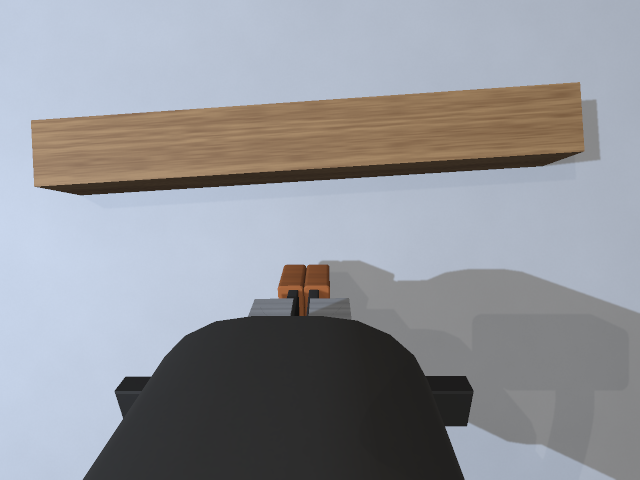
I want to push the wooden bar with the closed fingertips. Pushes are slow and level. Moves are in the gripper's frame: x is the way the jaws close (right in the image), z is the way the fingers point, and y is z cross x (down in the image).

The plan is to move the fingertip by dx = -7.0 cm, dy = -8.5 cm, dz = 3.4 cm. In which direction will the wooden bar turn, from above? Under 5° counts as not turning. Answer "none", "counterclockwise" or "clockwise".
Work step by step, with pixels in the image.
The push goes from [307, 283] to [152, 84].
In the image, it goes mostly up.
The center of mass is at [303, 144].
The push's line passes left of the center of mass.
Pushing up, left of the center of mass, turns it clockwise.
Answer: clockwise
